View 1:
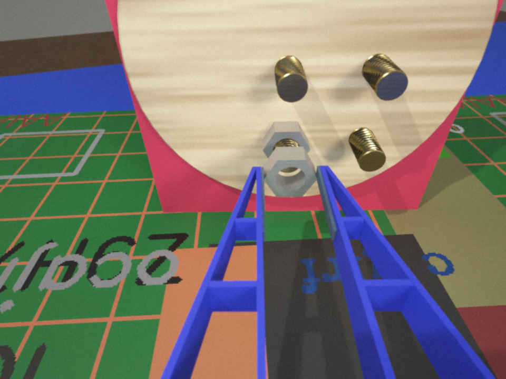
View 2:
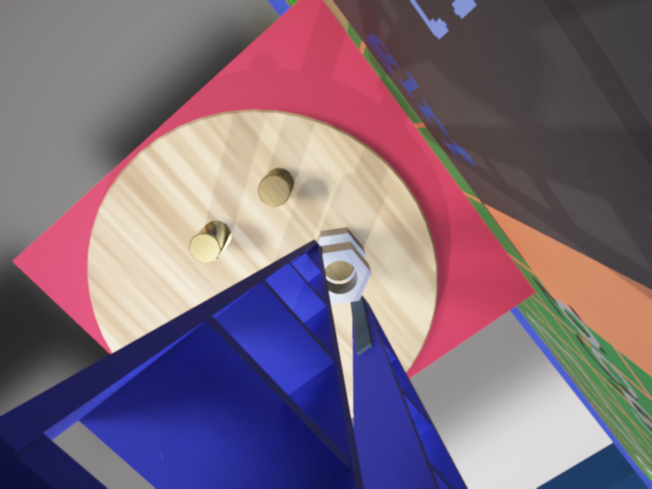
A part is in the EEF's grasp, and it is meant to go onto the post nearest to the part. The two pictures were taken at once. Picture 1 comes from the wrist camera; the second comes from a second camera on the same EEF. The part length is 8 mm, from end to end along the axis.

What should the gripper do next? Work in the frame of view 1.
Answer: It's lined up and straight, so guide it straight on.
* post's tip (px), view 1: [288, 162]
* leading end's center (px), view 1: [288, 165]
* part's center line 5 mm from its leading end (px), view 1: [289, 173]
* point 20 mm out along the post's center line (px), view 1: [293, 199]
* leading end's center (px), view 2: [339, 268]
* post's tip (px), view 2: [338, 267]
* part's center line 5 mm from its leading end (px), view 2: [339, 273]
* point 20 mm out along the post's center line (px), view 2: [340, 291]
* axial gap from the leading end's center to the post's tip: 1 mm
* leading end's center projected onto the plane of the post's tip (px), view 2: [338, 266]
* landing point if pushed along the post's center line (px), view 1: [288, 163]
